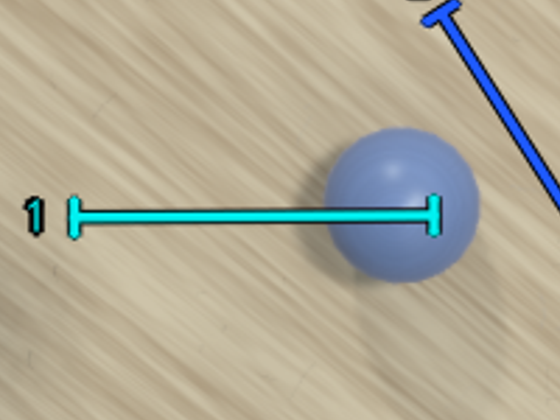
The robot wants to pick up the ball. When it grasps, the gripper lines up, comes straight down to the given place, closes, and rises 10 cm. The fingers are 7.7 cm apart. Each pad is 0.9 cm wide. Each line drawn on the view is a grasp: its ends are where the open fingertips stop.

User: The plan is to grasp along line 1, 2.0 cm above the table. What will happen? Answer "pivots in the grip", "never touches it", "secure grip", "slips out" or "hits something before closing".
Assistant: hits something before closing
